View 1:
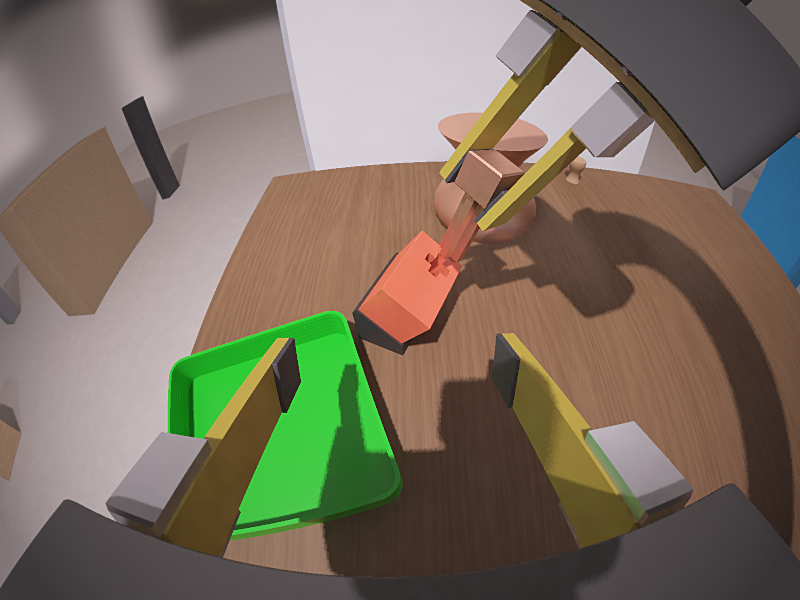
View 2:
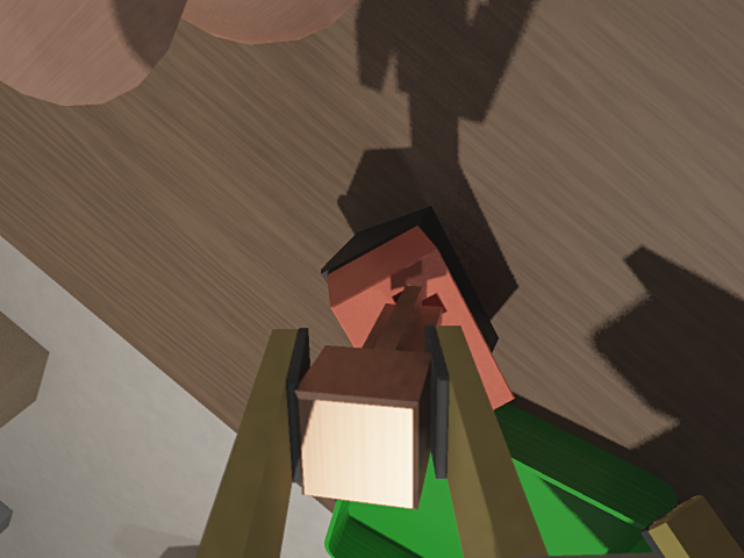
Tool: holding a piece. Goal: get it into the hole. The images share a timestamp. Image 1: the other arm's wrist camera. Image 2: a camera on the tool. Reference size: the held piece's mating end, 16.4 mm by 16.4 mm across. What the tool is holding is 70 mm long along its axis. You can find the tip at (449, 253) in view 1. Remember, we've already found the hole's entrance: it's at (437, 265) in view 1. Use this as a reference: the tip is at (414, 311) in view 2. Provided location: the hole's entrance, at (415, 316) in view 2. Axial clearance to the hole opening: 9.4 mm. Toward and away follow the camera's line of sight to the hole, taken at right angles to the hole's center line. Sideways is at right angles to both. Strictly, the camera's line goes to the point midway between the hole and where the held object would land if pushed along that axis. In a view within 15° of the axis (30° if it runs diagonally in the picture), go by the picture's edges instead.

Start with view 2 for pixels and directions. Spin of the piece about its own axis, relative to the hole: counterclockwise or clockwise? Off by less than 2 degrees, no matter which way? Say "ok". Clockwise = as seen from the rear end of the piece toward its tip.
Clockwise
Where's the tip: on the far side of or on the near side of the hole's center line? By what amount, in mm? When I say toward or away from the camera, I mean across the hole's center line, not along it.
Near side, 5 mm
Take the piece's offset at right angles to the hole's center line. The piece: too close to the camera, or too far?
Too close
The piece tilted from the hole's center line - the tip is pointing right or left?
Right
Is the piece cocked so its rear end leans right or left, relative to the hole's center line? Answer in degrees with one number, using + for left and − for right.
18
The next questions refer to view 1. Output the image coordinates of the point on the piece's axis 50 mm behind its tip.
(482, 191)
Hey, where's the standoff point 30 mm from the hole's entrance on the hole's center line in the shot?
(466, 243)
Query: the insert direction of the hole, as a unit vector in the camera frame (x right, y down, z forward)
[-0.48, 0.33, 0.81]
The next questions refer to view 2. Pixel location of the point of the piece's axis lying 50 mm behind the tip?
(378, 399)
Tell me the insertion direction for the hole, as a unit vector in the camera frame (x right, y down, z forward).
[-0.11, -0.27, 0.96]
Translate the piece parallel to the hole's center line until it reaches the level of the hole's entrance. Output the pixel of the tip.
(408, 301)
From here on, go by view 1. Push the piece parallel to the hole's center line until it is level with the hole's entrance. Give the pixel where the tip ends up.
(441, 260)
